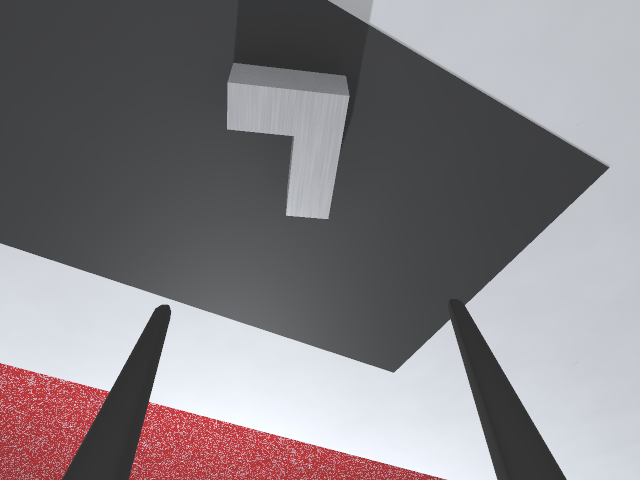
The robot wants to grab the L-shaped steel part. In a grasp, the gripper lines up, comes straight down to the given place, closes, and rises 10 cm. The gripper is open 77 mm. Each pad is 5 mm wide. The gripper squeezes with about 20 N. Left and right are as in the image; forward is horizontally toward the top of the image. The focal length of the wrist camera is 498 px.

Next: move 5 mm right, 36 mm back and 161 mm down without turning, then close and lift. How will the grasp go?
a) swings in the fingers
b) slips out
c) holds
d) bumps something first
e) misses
c
